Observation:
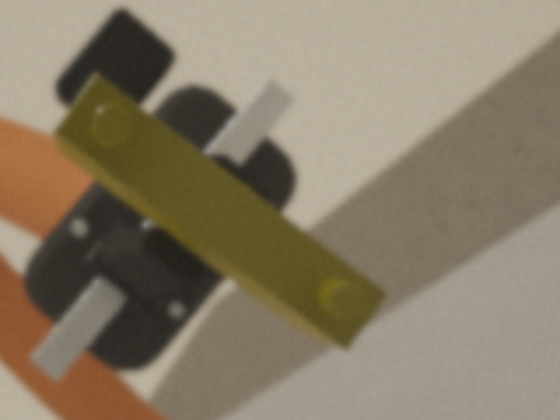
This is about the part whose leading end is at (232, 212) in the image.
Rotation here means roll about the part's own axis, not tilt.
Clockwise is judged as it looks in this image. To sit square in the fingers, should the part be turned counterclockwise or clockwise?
Clockwise
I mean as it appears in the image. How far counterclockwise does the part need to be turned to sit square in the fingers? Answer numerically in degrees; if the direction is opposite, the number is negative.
-4
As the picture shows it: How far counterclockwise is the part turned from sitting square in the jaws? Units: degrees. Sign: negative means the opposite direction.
4
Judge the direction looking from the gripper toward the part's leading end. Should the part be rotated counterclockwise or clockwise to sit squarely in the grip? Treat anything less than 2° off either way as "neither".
Counterclockwise
